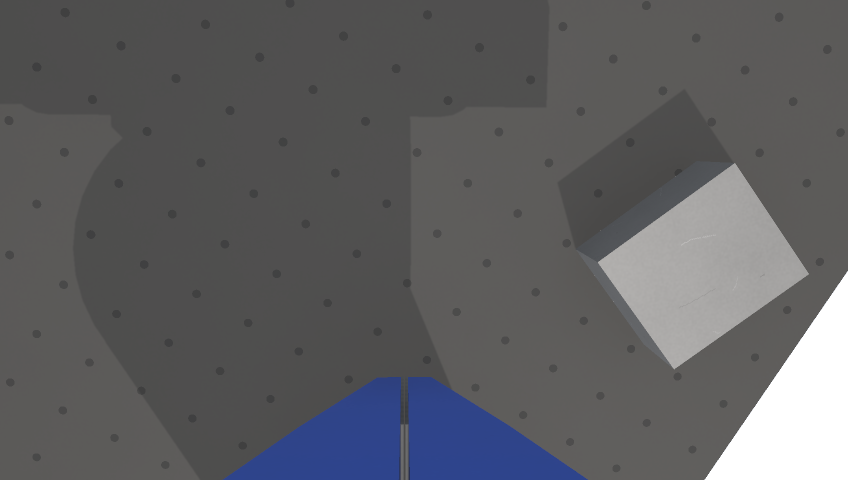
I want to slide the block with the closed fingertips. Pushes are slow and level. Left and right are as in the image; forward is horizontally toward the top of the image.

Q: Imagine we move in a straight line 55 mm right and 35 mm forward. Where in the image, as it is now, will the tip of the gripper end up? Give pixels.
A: (625, 265)

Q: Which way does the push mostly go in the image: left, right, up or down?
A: right

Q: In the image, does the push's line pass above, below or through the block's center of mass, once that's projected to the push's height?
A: Above it

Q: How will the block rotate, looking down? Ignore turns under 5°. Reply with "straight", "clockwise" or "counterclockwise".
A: clockwise

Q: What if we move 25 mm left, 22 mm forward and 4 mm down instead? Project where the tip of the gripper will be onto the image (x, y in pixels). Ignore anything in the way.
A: (303, 313)
